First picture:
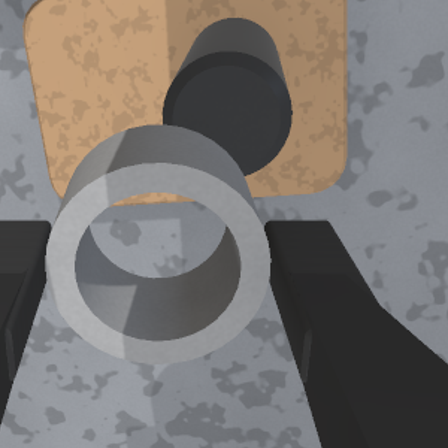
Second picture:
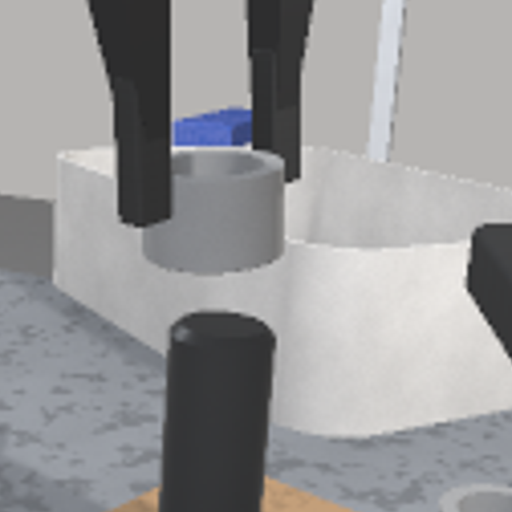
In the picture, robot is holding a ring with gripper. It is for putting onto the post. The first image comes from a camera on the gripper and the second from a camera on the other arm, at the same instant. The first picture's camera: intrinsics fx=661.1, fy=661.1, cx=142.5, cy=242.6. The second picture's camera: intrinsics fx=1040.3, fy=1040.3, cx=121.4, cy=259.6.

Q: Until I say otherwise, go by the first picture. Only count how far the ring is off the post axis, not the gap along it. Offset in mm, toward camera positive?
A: -15.3 mm

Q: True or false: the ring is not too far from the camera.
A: False

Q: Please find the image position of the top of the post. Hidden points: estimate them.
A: (226, 120)

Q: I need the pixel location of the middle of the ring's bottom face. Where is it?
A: (157, 216)

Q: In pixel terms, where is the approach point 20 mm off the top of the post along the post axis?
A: (221, 154)

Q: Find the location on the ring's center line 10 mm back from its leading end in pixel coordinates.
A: (157, 241)

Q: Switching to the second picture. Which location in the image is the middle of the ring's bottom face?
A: (213, 250)

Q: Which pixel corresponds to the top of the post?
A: (223, 323)

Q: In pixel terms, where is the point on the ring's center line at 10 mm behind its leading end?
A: (212, 206)

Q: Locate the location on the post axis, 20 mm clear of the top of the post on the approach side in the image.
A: (229, 228)

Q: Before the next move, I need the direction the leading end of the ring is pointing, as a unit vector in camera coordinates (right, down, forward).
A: [0.05, 0.95, 0.31]

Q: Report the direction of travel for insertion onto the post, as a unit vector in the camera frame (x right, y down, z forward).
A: [-0.04, 0.97, 0.24]

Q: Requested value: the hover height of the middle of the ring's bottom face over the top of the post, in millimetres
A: 11.3

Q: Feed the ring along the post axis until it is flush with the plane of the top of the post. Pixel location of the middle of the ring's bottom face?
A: (210, 300)

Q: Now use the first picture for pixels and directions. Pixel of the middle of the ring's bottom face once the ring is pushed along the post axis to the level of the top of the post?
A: (165, 192)

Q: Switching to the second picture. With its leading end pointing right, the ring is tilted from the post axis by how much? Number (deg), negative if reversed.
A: +4.9

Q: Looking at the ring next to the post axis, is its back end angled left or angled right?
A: Left
